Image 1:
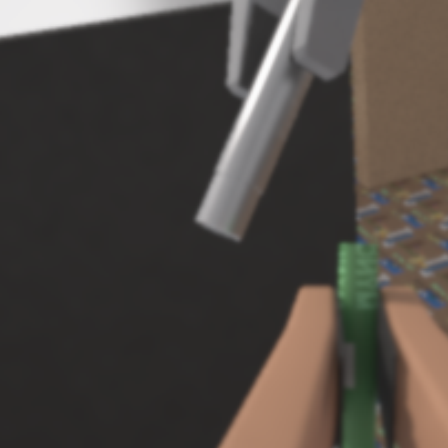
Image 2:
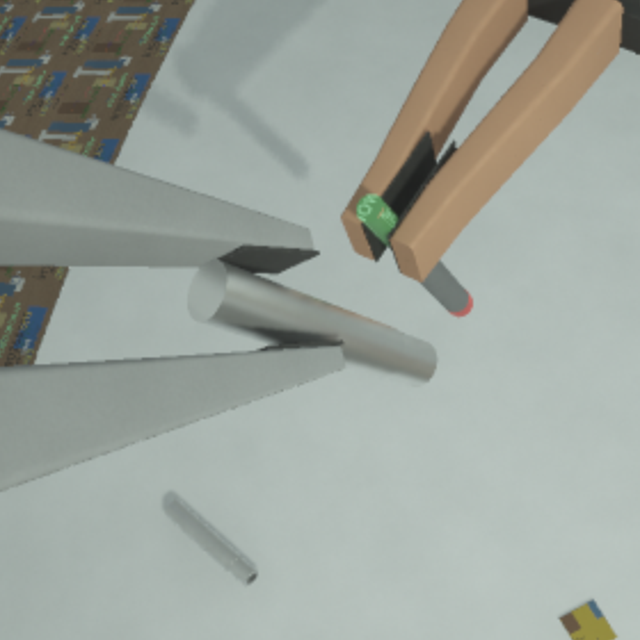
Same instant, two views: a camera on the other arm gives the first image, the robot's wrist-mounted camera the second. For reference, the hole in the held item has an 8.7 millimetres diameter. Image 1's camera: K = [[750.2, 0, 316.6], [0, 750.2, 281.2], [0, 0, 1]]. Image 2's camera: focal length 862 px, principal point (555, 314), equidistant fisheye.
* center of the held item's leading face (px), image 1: (217, 231)
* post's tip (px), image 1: (359, 243)
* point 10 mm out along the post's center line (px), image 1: (359, 195)
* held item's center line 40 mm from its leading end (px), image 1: (279, 87)
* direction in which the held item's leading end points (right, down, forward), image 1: [-0.39, 0.92, -0.06]
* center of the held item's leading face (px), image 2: (419, 364)
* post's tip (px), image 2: (370, 208)
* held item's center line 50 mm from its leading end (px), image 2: (270, 312)
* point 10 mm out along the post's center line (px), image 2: (357, 195)
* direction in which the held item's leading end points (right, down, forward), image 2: [0.50, 0.26, 0.83]
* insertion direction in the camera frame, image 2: [0.12, 0.23, 0.97]
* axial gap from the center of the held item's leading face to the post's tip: 2.4 mm
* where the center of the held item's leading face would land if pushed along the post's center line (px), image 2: (421, 365)
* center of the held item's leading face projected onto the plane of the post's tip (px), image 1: (217, 241)
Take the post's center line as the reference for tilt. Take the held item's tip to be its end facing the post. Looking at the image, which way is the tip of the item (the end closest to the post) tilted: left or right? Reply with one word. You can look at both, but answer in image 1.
left
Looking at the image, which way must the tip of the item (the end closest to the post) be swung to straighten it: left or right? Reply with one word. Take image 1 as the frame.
right
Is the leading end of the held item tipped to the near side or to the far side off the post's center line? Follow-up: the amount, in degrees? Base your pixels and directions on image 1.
near side, 6°
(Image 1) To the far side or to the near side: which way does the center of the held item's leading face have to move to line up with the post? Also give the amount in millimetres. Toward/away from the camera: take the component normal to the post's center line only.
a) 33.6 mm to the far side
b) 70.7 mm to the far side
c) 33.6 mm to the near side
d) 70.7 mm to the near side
c
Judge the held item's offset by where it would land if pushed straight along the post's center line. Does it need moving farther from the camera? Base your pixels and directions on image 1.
No.
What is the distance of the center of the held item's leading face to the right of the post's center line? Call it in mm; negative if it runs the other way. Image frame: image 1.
-32.2
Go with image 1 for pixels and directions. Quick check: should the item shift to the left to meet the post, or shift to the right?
It should shift to the right.
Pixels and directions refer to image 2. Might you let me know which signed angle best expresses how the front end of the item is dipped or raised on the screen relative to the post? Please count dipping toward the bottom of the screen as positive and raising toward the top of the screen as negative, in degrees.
+3°
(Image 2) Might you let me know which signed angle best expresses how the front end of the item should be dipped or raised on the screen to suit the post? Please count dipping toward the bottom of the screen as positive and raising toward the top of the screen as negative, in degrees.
-3°
